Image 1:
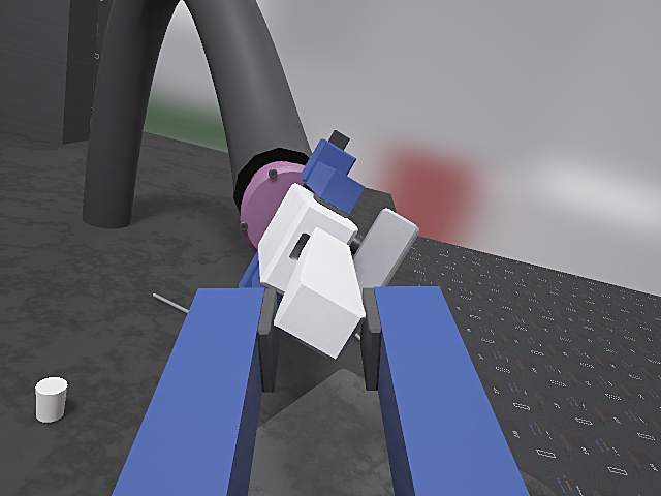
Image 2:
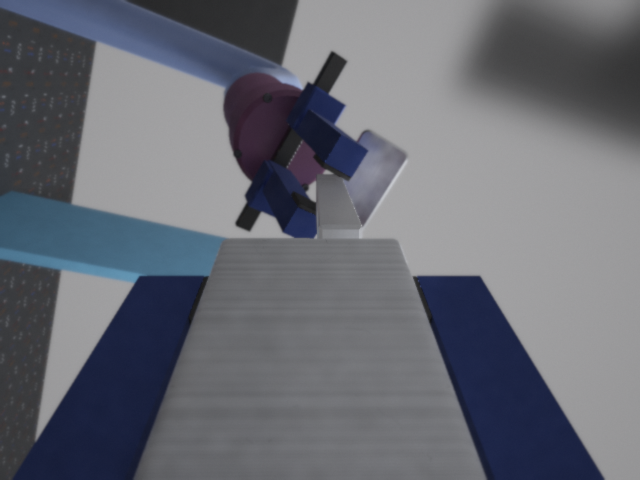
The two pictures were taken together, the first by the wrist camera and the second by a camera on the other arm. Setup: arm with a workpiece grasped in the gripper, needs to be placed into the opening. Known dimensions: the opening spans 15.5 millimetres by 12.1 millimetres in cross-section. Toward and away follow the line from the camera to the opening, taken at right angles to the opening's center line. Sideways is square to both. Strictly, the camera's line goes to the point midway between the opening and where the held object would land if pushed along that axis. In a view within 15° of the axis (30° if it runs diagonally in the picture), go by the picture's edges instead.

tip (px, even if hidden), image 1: (325, 249)
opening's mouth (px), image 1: (312, 253)
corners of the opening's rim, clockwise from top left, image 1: (303, 231), (336, 249), (321, 275), (288, 257)
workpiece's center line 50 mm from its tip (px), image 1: (323, 277)
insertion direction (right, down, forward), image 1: [-0.16, -0.24, 0.96]
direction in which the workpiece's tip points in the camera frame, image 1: [0.00, -0.15, 0.99]
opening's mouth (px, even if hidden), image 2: (317, 280)
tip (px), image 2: (340, 253)
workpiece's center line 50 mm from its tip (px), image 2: (332, 210)
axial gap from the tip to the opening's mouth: 12.2 mm
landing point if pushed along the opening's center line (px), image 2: (343, 279)
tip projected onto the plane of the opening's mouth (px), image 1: (320, 241)

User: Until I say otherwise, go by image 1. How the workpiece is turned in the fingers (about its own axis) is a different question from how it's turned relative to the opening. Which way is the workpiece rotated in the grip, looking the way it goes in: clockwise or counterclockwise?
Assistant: clockwise

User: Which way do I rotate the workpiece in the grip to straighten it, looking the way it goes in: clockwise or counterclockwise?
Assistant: counterclockwise

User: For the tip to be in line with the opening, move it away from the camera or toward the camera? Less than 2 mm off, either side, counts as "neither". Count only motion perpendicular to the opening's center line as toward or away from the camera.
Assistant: away

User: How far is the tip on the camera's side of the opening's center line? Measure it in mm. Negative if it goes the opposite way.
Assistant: 2.7

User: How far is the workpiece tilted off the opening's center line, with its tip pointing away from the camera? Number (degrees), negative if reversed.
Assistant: 10

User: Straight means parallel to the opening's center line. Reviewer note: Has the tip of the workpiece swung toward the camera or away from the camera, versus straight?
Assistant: The tip has swung 10° away from the camera.

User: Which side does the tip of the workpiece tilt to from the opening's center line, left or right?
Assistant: right

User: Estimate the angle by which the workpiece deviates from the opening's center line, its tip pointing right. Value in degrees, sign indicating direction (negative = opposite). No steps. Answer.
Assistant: 6

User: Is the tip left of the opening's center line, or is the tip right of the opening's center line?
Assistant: right

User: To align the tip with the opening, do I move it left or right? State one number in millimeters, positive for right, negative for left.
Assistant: -5.3
